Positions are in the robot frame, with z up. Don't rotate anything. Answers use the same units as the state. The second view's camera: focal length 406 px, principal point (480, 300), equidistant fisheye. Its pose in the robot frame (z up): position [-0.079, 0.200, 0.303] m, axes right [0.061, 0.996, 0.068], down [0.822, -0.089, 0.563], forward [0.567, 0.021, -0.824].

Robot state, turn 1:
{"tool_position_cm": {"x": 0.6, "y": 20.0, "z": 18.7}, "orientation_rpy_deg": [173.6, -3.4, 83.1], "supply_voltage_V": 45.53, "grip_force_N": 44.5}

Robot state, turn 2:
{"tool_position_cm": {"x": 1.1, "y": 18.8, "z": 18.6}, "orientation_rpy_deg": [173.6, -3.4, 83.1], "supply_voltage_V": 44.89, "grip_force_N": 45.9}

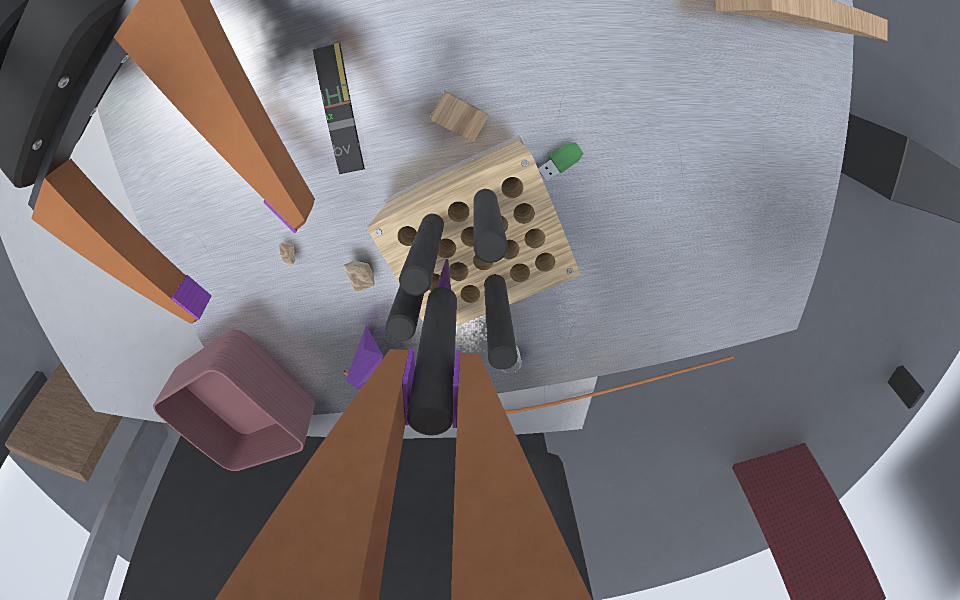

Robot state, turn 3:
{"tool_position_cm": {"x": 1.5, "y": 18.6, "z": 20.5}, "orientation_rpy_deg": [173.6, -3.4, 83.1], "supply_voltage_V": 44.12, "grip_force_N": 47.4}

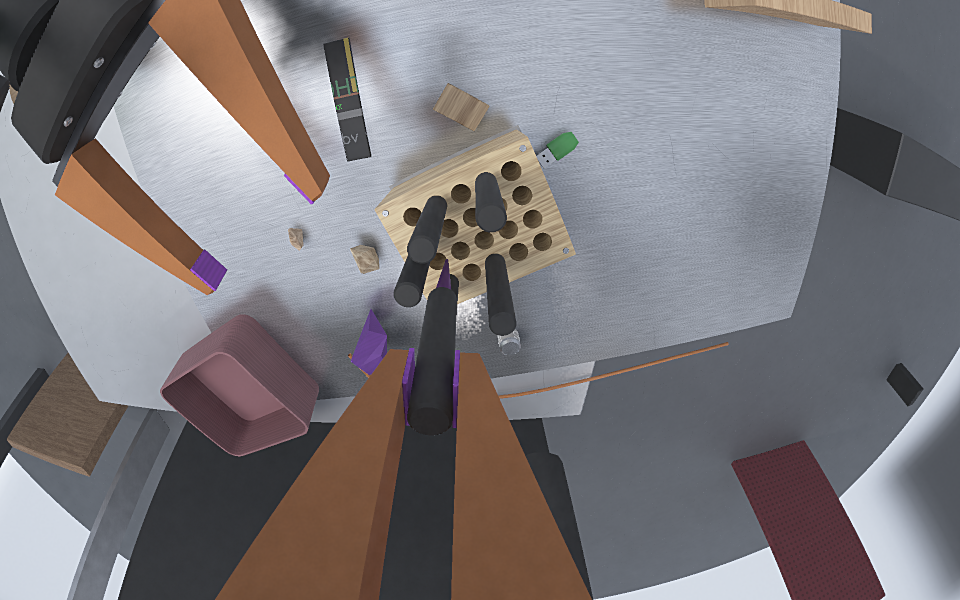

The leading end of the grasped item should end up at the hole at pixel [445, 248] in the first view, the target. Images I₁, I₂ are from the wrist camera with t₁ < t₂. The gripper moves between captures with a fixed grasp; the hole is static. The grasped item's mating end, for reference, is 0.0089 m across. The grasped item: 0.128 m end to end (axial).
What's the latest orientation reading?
[173.6, -3.4, 83.1]
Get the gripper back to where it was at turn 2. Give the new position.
{"x": 1.1, "y": 18.8, "z": 18.6}
